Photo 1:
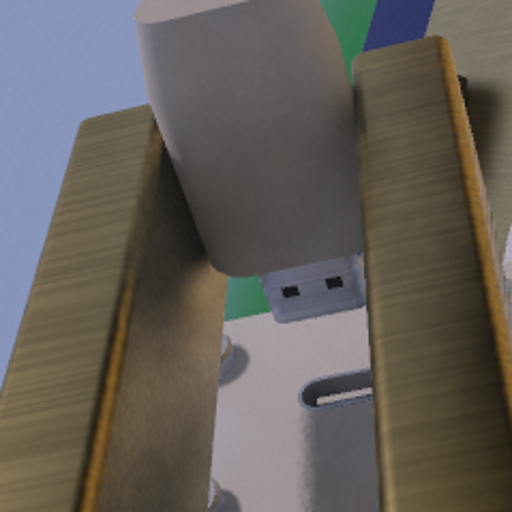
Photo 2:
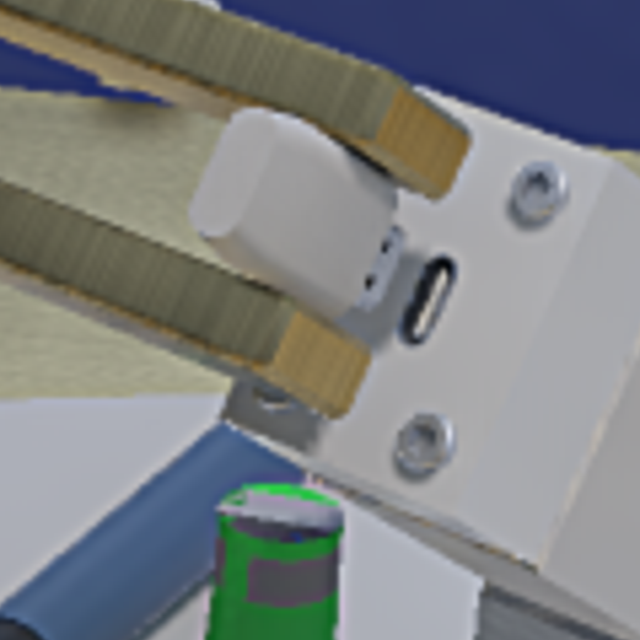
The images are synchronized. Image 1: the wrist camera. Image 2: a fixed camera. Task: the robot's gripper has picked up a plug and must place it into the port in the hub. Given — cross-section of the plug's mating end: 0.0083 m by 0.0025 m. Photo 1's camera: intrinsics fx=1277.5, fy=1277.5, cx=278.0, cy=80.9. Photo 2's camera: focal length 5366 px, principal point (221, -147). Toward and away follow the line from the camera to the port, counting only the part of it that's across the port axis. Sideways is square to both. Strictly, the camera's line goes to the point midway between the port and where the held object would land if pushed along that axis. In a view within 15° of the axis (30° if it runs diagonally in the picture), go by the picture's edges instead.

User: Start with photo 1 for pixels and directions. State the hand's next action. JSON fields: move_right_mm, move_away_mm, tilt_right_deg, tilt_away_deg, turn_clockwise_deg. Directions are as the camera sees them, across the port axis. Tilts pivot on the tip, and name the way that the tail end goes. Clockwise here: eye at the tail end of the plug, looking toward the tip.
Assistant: {"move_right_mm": 0.2, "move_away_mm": 0.2, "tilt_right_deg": 0, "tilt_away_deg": 0, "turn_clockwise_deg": 0}
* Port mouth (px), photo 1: (352, 387)
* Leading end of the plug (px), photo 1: (322, 308)
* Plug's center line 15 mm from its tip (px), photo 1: (273, 160)
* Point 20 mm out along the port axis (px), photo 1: (289, 201)
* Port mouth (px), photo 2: (427, 301)
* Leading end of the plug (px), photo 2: (383, 269)
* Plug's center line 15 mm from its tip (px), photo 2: (310, 221)
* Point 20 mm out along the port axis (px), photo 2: (332, 237)
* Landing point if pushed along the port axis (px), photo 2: (426, 298)
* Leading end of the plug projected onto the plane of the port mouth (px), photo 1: (350, 389)
